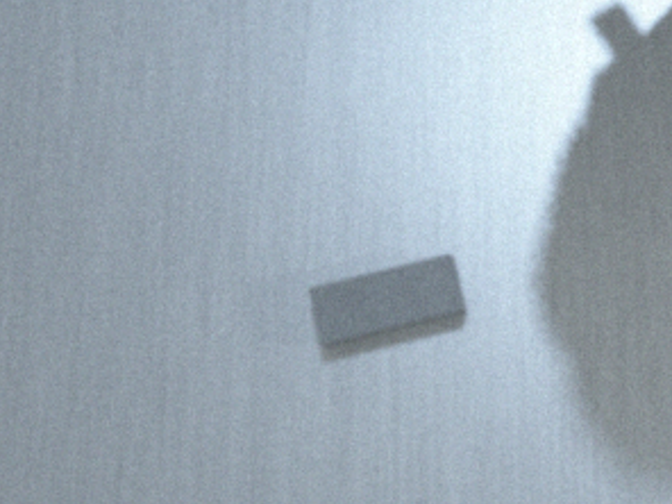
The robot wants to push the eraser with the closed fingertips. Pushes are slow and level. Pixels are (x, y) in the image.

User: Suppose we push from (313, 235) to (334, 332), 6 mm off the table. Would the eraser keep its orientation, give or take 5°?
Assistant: No
